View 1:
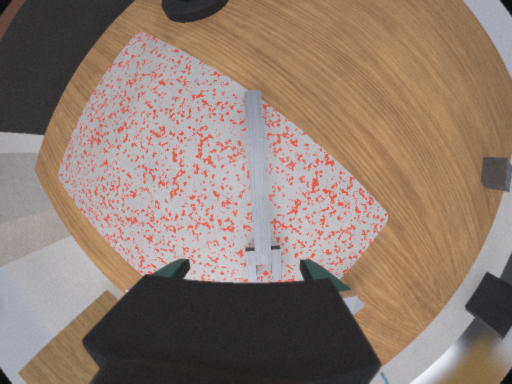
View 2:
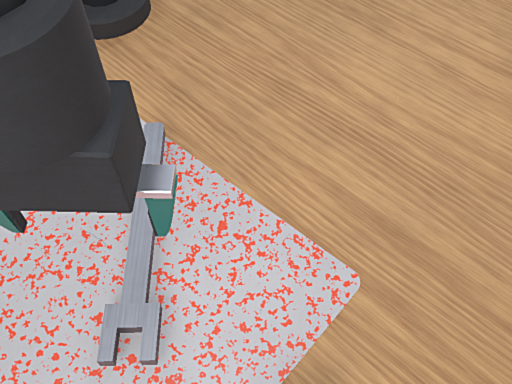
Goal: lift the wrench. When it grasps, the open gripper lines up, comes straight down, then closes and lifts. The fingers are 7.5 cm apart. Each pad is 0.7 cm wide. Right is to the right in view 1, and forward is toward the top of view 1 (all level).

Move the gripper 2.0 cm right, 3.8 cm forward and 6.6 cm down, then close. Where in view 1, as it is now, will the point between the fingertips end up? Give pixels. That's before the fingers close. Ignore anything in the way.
(268, 195)

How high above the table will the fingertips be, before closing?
0.7 cm

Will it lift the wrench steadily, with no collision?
Yes
